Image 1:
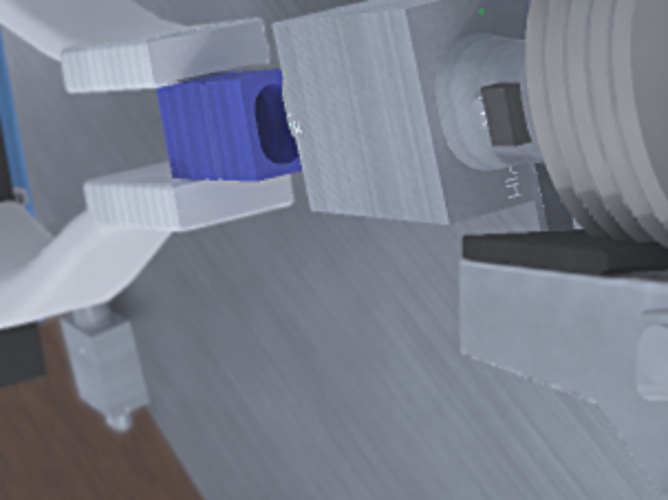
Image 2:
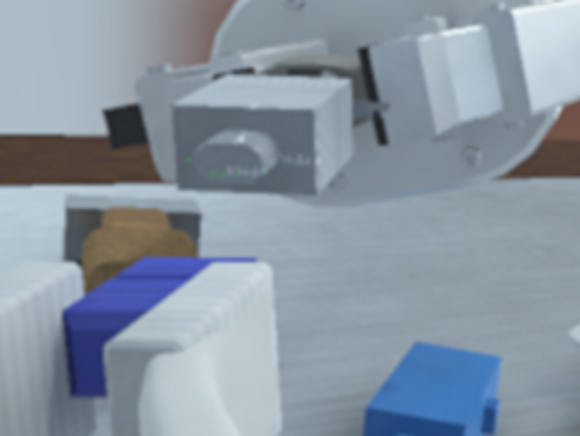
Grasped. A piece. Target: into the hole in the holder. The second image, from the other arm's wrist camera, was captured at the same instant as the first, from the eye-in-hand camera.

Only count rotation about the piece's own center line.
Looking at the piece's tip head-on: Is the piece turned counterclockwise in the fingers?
no

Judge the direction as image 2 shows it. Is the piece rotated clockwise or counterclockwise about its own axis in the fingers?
clockwise

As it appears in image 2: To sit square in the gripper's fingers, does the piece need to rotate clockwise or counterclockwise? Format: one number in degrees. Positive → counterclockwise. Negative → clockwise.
12.3

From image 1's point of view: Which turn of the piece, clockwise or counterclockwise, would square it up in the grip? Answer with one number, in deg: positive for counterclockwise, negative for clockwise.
-12.3
